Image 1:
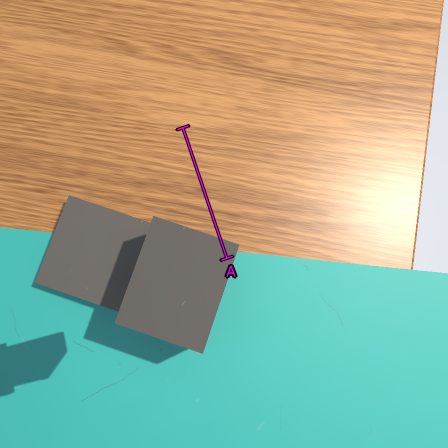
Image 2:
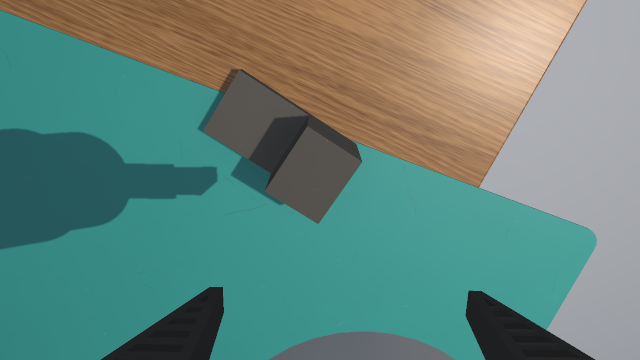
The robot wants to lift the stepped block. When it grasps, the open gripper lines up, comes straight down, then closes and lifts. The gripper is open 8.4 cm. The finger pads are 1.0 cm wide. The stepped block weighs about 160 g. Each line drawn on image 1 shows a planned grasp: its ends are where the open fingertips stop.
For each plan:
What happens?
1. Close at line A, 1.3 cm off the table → A finger hits the stepped block on the way in.
